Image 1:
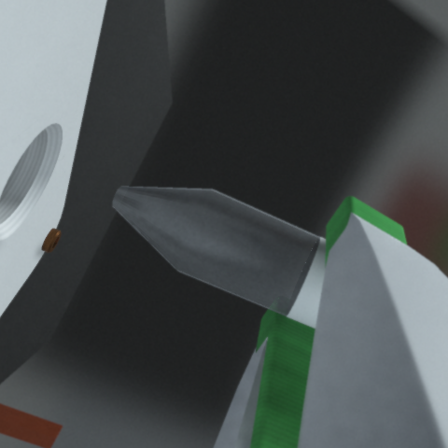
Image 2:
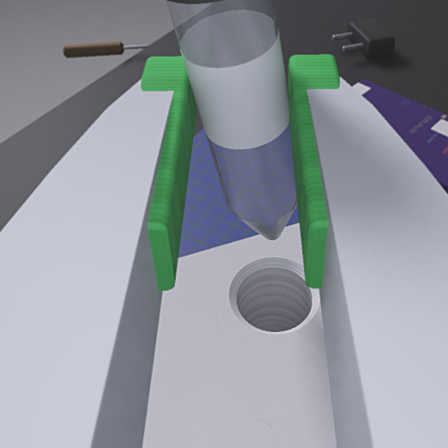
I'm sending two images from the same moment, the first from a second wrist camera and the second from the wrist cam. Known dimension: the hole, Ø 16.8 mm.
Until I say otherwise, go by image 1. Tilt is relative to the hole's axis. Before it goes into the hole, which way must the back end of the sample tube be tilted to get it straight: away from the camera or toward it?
The back end must be tilted 10° away from the camera.
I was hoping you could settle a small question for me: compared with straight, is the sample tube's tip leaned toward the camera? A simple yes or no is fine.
No
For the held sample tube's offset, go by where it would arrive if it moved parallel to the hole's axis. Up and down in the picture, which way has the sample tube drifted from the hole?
Up
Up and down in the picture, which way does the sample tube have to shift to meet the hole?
Down
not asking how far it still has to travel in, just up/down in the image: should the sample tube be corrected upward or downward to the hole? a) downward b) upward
a
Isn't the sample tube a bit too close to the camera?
No
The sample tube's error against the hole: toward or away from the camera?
Away
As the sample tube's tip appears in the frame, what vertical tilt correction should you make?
Tip tilted up
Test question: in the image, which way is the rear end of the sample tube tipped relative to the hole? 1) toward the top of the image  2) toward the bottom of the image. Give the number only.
1
